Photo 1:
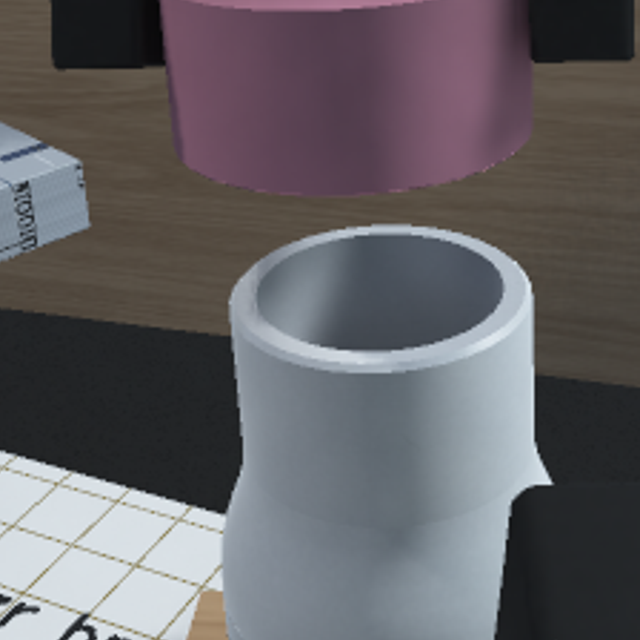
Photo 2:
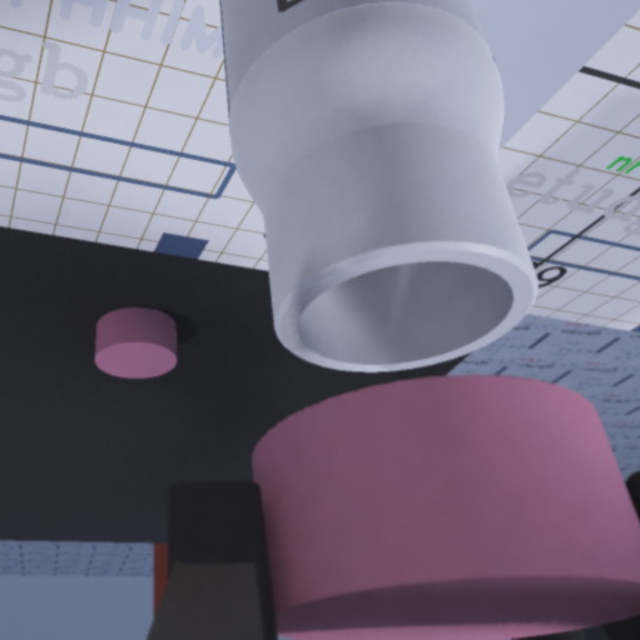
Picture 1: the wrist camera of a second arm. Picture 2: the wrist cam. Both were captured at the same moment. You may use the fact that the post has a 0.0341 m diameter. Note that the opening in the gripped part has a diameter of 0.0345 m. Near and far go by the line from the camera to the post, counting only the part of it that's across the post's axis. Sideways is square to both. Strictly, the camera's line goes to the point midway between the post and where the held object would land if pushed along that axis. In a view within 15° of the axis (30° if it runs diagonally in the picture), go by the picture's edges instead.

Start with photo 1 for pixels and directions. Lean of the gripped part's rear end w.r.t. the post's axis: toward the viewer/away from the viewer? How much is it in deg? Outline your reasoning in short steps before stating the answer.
If it were straight, the gripped part would be seen about 69° from end-on
It's seen about 71° from end-on
Its rear end leans 71 - 69 = 2° away from the viewer, so its leading end points toward the viewer
Answer: 2° away
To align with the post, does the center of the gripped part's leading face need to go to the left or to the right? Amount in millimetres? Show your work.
Leading end at (352, 131), post at (379, 287)
Gap along the axis ≈ 18.4 mm
Pushed straight on, it lands at (361, 282)
Its miss has a component of 17.1 px to the left
Scale that way ≈ 8.84 px/mm
Offset = 17.1 / 8.84 = 1.9 mm
Answer: 1.9 mm right
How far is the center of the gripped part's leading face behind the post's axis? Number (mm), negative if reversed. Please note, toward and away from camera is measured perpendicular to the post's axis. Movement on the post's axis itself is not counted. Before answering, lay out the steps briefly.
Photo 1: leading end at (352, 131), post at (379, 287)
Photo 2: leading end at (415, 449), post at (402, 319)
Let g be the gap along the axis, d the offset away from photo 1's camera, and s the offset to the right in photo 1
s ≈ -1.9 mm
In photo 1 it looks 17.0 mm out along the axis: 0.88 g + 0.47 d = 17.0
In photo 2 it looks 15.4 mm out along the axis: 0.89 g - 0.46 d + 0.09 s = 15.4
Solving: g = 18.4 mm, d = 1.7 mm
Answer: +1.7
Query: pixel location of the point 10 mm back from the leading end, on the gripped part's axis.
(347, 42)
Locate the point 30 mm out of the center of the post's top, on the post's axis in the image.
(364, 32)
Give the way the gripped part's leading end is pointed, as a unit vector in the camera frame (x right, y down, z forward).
[0.07, 0.95, 0.31]
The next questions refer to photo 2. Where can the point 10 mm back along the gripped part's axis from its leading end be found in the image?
(434, 534)
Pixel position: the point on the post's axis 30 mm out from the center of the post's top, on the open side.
(452, 552)
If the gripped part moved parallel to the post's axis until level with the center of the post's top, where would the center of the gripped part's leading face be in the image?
(388, 315)
